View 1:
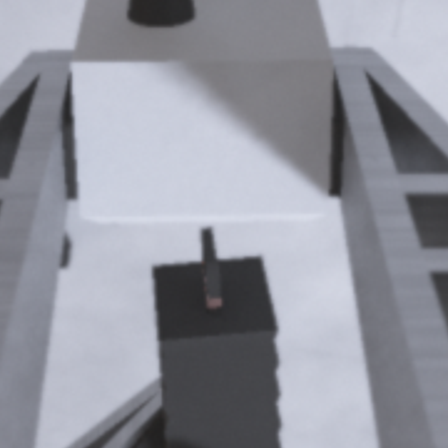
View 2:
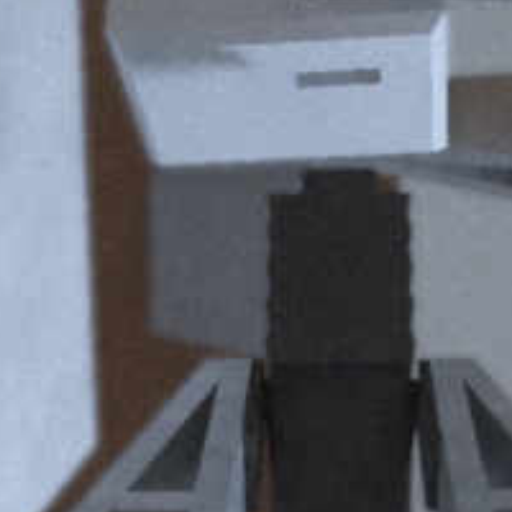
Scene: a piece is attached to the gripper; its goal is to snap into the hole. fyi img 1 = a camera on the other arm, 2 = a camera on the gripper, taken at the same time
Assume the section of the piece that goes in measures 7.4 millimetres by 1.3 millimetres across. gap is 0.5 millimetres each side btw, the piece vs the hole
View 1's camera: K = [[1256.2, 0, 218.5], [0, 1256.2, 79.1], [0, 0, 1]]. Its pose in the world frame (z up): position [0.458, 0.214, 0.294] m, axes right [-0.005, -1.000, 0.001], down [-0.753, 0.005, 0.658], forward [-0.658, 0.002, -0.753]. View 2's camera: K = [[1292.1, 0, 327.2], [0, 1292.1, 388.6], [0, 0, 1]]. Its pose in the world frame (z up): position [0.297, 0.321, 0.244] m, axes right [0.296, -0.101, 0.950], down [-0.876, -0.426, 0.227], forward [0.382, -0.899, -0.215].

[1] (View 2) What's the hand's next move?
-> Swing the piece's tail end 2.5 deg toward the camera, pivoting on its leading end. Twist it 4.2 deg counterclockwise, as seen from its tail end. Move the piece 4.1 mm toward the camera. Then slide it straight in.
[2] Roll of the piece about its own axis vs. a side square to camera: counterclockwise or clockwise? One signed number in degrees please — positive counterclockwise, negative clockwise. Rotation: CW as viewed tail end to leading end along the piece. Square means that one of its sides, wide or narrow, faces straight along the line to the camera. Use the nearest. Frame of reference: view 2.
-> 0.0
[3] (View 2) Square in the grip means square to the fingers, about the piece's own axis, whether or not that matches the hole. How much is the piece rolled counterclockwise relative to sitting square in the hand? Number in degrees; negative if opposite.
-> 0.0
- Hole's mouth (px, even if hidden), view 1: (165, 172)
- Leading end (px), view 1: (209, 244)
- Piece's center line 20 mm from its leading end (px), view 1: (219, 409)
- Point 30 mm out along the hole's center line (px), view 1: (171, 426)
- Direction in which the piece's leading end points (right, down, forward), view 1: [-0.05, -0.91, -0.41]
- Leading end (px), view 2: (339, 170)
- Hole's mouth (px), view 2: (337, 78)
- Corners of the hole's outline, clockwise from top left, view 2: (293, 73), (380, 68), (381, 83), (296, 88)
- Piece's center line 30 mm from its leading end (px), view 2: (341, 458)
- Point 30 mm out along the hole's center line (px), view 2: (339, 350)
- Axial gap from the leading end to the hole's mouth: 8.1 mm
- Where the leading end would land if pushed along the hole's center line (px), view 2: (338, 104)
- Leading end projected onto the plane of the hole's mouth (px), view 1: (208, 171)
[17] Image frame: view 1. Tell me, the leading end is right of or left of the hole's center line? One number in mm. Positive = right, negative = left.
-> 4.1
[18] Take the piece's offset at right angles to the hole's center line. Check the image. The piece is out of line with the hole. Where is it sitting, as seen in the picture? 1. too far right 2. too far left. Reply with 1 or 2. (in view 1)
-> 1
